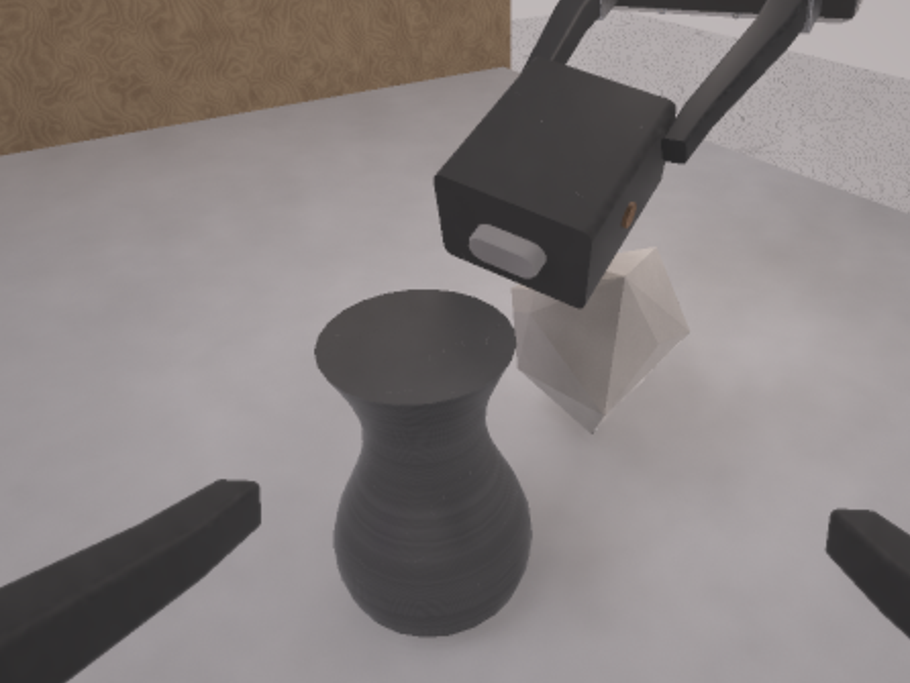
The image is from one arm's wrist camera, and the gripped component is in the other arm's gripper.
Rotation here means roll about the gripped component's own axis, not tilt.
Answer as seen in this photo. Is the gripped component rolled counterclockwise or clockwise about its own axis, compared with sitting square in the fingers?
clockwise
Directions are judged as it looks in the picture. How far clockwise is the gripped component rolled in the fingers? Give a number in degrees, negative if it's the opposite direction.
+13
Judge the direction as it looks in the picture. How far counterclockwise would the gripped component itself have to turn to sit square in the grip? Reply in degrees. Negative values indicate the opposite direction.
+13
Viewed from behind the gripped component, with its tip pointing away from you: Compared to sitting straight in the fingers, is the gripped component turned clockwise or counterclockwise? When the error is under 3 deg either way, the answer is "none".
counterclockwise
